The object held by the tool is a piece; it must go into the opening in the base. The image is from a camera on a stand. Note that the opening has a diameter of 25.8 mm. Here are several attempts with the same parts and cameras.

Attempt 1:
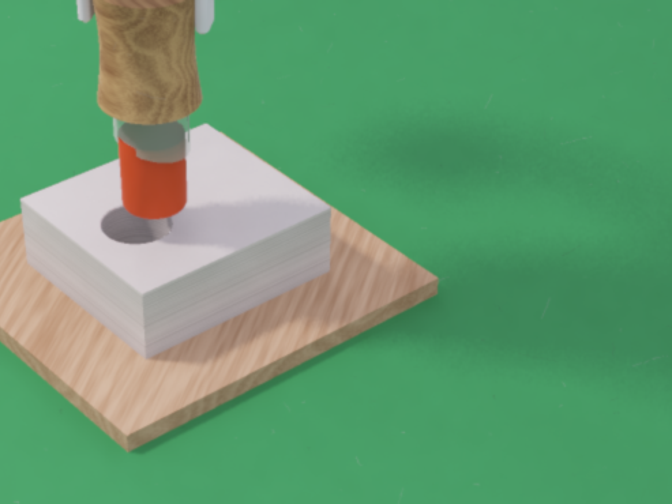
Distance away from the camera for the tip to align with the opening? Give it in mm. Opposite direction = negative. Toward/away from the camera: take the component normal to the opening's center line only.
+1
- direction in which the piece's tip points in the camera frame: [-0.04, 0.77, 0.64]

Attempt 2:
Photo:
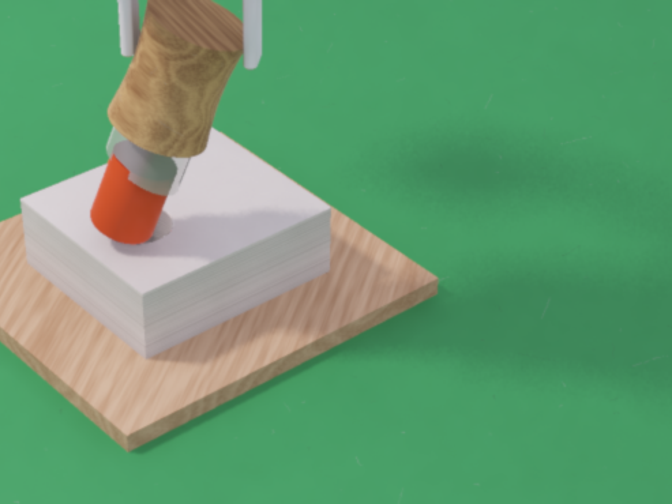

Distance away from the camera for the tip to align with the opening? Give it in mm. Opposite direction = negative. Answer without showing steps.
+8
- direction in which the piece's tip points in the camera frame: [-0.39, 0.73, 0.56]

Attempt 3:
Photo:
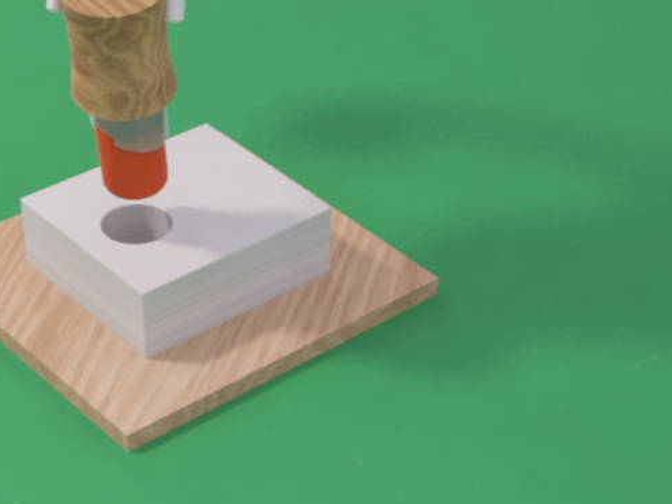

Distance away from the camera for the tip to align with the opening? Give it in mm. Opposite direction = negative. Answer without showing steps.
0
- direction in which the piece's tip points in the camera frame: [-0.02, 0.64, 0.77]

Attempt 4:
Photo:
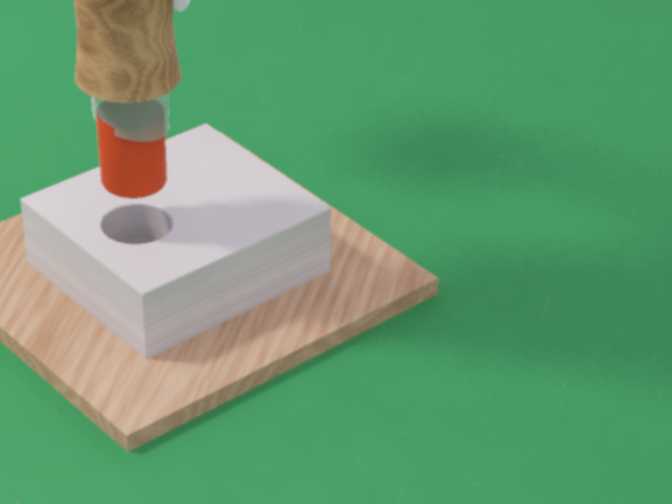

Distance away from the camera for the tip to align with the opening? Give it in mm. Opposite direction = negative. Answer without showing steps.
0
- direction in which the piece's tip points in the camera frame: [-0.04, 0.76, 0.64]

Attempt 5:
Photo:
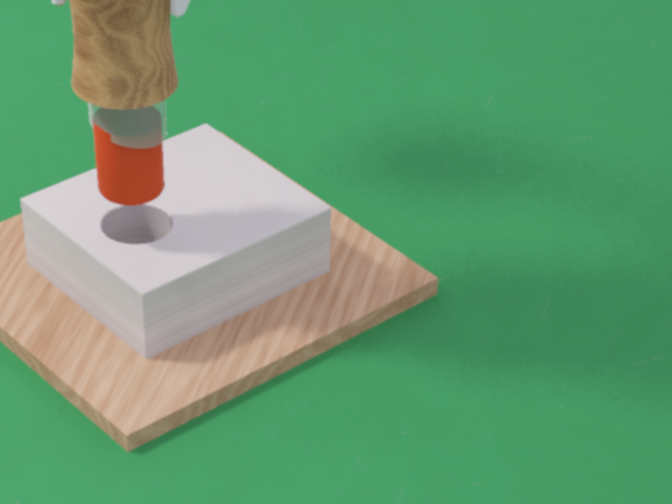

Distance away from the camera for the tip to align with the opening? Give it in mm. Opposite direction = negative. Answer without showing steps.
+5
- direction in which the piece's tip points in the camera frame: [-0.04, 0.76, 0.64]
